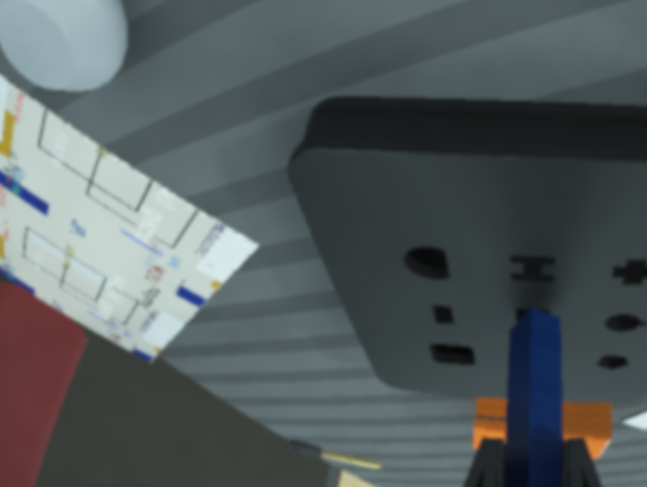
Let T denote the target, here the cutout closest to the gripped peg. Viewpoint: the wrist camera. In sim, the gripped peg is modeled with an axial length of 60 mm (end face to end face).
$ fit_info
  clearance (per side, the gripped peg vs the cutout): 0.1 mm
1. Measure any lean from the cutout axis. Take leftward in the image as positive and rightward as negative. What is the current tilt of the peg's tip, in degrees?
2°
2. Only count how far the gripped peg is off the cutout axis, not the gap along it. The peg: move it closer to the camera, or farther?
Farther
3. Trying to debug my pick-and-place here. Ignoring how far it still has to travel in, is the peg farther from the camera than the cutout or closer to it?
Closer
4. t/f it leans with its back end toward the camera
true
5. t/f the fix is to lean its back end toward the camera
false
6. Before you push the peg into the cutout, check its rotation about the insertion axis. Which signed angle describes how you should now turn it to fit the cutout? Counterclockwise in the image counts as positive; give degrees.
+30°
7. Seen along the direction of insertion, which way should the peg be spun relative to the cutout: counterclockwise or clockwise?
It should be spun counterclockwise.
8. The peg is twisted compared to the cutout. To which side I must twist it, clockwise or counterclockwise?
Counterclockwise
